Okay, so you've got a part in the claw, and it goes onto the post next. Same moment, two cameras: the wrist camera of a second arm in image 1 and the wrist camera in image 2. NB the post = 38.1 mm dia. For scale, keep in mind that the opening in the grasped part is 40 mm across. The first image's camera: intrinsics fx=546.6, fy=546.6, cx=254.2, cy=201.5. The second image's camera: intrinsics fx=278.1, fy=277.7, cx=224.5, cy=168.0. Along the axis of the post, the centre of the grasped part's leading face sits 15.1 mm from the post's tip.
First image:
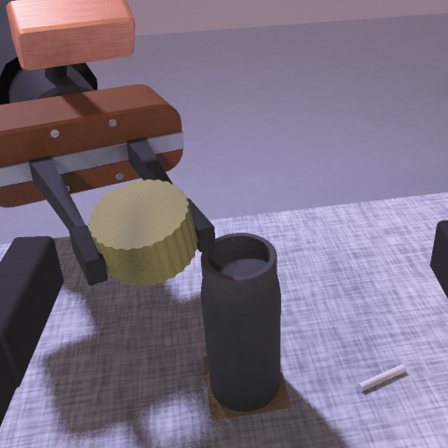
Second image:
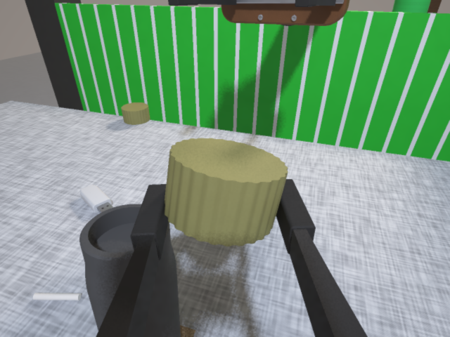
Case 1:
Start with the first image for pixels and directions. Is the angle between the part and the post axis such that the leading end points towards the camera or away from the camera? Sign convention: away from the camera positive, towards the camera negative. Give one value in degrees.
+7.5
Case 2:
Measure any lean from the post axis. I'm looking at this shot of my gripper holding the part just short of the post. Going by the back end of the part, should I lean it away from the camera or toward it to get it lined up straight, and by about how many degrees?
Away from the camera, 7.5°
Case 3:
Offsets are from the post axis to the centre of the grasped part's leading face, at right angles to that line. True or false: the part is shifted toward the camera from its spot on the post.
True
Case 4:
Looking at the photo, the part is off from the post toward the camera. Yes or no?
Yes
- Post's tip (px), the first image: [238, 255]
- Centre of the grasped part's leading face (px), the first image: [151, 249]
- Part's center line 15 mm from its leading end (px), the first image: [143, 226]
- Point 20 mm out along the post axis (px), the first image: [237, 222]
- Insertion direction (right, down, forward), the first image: [0.02, 0.83, 0.56]
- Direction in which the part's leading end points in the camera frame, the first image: [0.10, 0.73, 0.67]
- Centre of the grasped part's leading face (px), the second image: [219, 211]
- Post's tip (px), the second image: [126, 227]
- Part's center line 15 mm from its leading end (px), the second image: [225, 177]
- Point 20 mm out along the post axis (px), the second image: [120, 189]
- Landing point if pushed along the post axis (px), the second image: [218, 239]
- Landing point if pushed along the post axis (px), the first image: [155, 273]
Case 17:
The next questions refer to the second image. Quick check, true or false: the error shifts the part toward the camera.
True
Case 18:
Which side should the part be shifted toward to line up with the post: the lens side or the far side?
the far side
